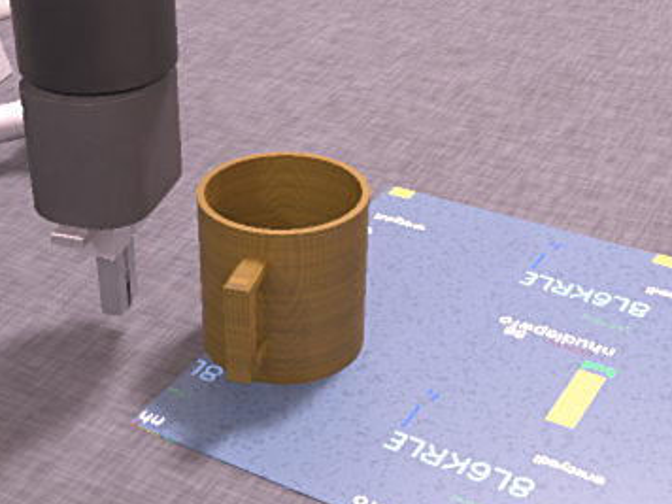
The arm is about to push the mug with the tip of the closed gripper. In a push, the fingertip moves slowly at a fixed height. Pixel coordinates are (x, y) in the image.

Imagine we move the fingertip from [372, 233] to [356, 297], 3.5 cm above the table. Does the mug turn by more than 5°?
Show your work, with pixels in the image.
In the image, it goes mostly down.
The center of mass is at [279, 283].
The push's line passes right of the center of mass.
Pushing down, right of the center of mass, turns it clockwise.
Answer: Yes.
